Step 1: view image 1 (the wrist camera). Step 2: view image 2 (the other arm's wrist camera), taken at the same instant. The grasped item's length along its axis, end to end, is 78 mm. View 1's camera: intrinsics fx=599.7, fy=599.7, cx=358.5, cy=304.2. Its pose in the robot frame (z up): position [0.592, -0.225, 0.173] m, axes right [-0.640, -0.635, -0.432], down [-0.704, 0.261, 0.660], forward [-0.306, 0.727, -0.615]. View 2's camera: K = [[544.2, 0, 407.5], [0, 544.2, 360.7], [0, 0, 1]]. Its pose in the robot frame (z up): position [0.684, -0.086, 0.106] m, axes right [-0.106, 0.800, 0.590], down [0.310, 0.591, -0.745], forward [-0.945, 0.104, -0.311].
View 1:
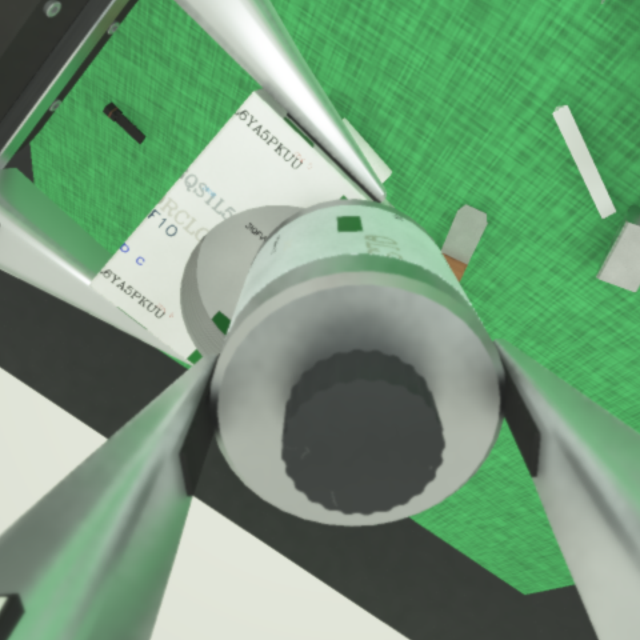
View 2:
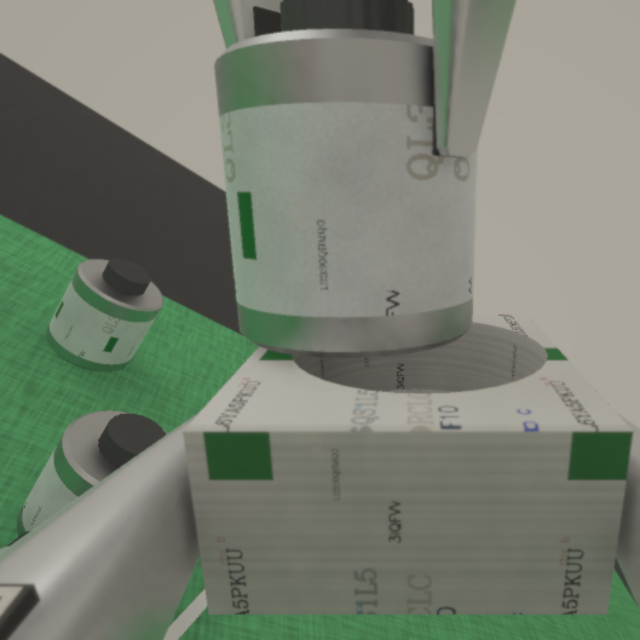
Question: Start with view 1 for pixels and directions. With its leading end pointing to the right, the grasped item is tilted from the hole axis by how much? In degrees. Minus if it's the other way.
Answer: -1.3
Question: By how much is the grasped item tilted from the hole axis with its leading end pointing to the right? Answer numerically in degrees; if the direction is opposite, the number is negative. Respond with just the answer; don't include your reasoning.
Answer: -1.3
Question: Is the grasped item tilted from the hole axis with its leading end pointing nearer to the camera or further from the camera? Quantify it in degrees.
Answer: nearer, 0.6°
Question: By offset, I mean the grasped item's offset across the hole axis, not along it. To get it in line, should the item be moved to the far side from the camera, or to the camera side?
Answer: To the far side from the camera, 5.7 mm.
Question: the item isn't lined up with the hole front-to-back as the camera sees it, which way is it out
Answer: forward, toward the camera
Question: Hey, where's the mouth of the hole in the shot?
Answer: (282, 305)
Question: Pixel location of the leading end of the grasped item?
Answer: (349, 297)
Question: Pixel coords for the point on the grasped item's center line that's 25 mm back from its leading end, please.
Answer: (352, 332)
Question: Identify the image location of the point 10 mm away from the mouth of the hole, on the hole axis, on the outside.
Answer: (280, 318)
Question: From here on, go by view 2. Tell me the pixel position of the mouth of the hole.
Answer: (419, 347)
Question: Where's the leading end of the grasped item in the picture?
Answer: (358, 328)
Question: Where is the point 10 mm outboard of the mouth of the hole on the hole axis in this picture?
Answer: (419, 310)
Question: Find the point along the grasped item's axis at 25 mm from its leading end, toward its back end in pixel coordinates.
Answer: (355, 237)
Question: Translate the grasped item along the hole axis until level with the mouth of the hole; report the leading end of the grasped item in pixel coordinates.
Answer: (358, 334)
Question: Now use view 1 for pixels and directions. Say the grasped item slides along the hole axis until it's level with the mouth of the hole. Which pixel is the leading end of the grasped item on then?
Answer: (349, 295)
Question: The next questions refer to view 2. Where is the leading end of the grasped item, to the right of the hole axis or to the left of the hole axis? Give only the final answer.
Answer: left
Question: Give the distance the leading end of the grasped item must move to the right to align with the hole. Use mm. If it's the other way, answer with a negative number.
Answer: +16.4
